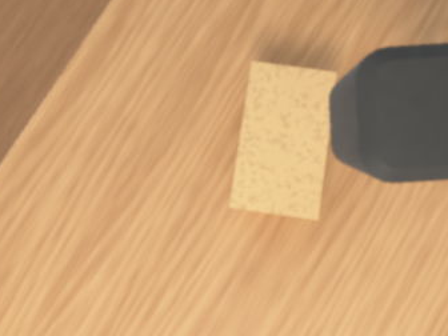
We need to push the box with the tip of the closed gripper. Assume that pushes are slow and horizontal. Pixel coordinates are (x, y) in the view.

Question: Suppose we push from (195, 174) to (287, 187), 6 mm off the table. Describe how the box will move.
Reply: It slides, and turns counterclockwise by about 40° (seen from above).

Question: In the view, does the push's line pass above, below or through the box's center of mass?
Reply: Below it

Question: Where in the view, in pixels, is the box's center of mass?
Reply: (284, 142)

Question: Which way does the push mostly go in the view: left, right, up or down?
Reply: right
